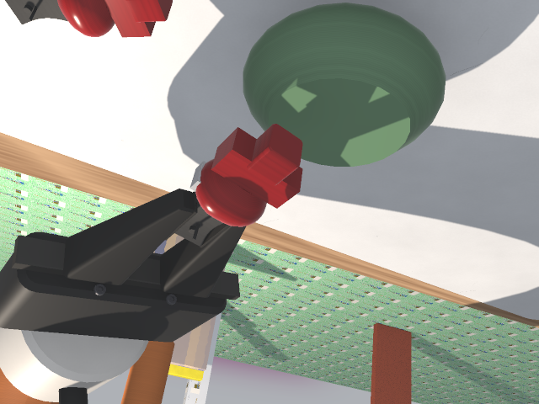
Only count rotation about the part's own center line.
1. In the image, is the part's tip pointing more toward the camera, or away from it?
toward

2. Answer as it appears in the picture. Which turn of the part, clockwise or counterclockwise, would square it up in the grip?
counterclockwise

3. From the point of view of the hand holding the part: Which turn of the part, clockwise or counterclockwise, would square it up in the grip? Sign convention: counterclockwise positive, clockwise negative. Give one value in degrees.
-17

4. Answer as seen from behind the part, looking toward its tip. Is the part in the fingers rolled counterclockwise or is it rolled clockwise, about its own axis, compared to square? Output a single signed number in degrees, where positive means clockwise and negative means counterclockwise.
-17

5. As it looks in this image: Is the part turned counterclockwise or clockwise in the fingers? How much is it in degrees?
clockwise, 17 deg
